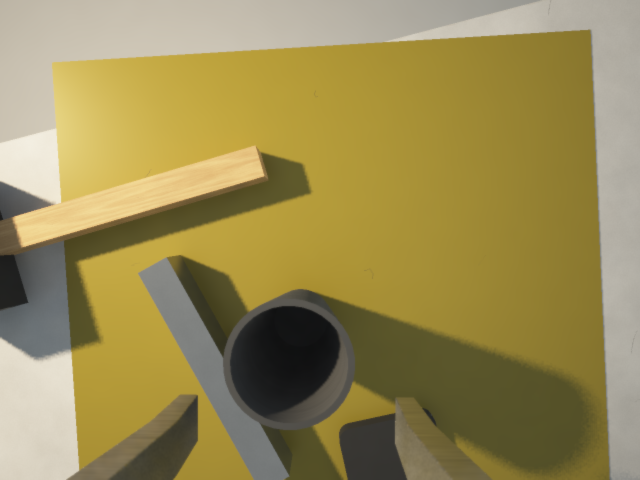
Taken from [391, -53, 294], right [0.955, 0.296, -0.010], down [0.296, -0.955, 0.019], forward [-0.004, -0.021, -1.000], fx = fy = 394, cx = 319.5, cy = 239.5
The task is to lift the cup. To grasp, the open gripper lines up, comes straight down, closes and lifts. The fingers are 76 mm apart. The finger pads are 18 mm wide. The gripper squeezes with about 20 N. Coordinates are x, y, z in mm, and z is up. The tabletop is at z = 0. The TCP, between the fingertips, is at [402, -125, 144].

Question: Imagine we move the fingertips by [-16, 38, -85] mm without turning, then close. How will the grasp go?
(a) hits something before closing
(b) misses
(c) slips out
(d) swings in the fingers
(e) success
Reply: c

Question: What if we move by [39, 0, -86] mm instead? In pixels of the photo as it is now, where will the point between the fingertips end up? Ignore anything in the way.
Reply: [368, 371]
